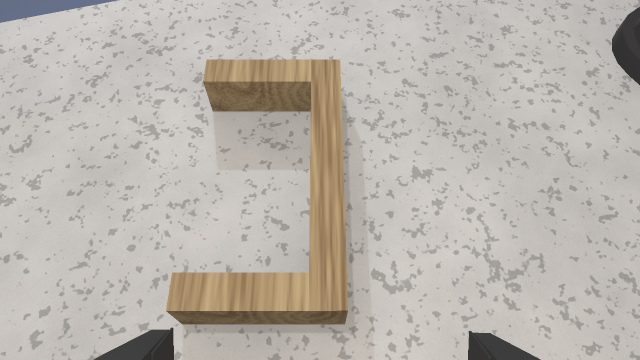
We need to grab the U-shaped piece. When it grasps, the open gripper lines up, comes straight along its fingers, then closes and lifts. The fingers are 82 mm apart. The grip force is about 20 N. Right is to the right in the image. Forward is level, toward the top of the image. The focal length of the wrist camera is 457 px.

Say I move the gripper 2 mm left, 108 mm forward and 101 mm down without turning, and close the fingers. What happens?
It's held firmly, and lifts cleanly.

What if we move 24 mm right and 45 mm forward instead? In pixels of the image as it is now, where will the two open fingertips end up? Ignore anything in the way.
(268, 201) and (519, 203)
